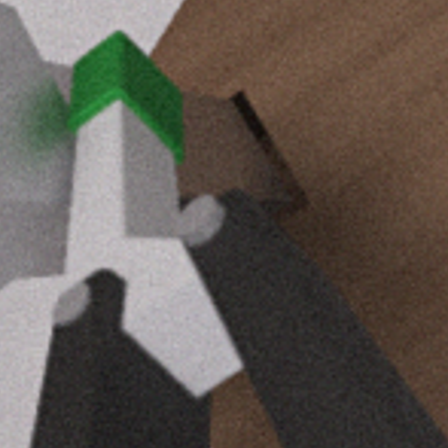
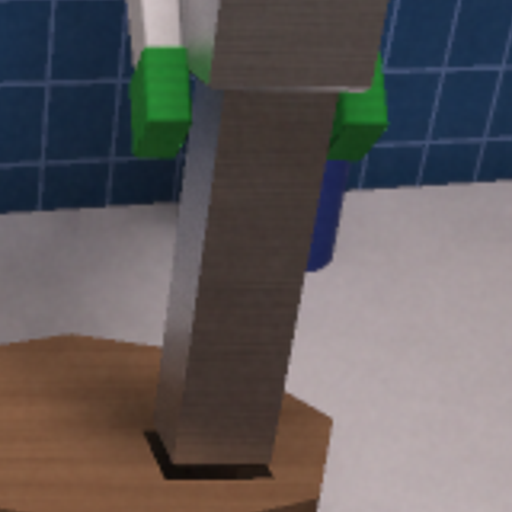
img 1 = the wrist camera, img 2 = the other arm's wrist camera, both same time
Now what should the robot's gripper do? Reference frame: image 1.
It's lined up and straight, so guide it straight in.
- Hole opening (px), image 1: (223, 181)
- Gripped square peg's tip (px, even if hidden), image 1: (217, 182)
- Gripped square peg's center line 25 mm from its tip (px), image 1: (159, 178)
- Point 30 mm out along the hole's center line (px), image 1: (152, 176)
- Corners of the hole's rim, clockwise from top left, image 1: (141, 161), (241, 88), (310, 202), (204, 275)
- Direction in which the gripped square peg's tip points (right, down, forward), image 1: [0.43, 0.18, 0.88]
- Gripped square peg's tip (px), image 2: (209, 447)
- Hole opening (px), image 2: (206, 453)
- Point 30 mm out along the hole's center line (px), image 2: (226, 327)
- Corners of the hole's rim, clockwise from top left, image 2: (142, 430), (245, 430), (275, 479), (164, 479)
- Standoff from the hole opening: 1.7 mm
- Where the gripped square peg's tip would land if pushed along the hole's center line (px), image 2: (208, 453)
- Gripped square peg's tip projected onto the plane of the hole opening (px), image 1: (221, 182)
